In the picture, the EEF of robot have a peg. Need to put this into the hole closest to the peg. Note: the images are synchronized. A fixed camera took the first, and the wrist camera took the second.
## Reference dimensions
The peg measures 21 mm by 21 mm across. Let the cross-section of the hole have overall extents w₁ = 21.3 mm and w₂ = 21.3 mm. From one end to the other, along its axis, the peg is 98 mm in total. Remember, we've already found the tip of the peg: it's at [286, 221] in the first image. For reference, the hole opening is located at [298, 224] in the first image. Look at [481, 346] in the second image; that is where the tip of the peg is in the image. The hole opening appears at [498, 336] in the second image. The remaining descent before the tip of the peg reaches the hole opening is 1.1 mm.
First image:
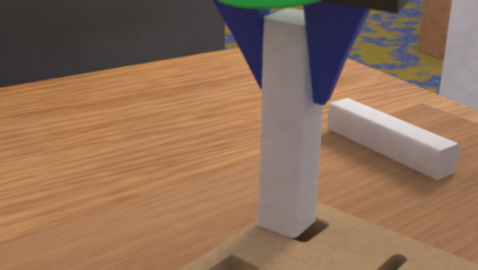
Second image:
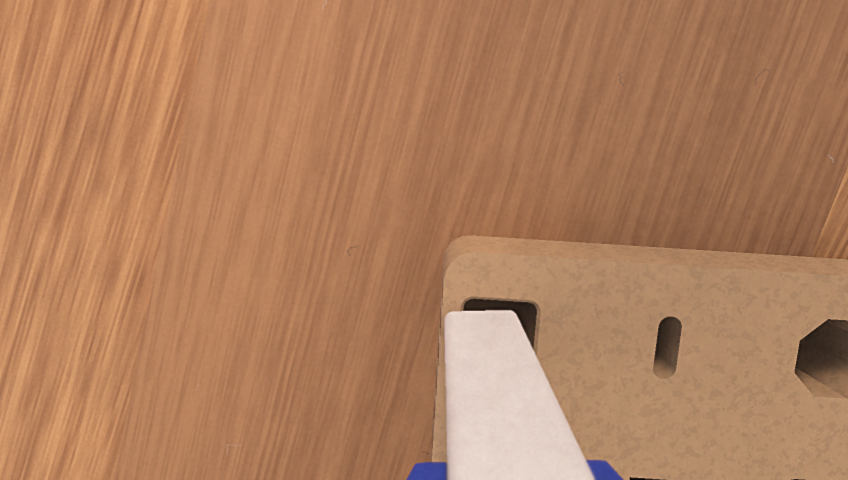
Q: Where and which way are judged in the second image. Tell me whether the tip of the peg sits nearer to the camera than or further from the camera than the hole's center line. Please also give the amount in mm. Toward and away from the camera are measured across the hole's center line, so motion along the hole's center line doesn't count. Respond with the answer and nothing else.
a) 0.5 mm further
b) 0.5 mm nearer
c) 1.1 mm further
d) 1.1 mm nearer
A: c
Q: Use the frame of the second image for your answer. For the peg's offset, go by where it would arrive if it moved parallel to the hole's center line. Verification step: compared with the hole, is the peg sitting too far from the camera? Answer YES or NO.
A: YES
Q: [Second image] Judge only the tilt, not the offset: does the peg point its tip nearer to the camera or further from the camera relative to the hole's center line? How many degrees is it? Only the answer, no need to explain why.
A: 0 deg
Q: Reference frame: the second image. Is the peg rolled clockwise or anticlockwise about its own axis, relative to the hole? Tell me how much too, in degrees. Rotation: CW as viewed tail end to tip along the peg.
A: anticlockwise, 5 deg
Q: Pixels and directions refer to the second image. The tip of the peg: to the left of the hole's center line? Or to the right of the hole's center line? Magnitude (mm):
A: left, 5.4 mm
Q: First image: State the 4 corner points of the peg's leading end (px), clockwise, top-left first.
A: [255, 224], [279, 205], [317, 219], [294, 238]
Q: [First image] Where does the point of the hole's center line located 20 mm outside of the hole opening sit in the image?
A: [300, 187]
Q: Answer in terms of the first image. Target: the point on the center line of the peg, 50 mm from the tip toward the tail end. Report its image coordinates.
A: [291, 123]
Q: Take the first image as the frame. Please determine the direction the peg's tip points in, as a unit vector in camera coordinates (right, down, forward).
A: [-0.01, 0.91, 0.40]
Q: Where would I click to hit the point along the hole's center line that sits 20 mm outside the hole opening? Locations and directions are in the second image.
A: [506, 363]
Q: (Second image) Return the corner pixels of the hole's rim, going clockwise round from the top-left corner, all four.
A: [464, 298], [538, 303], [531, 374], [459, 369]
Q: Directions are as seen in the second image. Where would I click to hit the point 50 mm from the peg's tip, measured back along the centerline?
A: [501, 438]
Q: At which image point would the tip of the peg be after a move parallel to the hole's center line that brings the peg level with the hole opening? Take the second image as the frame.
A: [481, 344]
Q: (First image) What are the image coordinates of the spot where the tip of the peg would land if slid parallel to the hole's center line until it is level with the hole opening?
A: [286, 223]
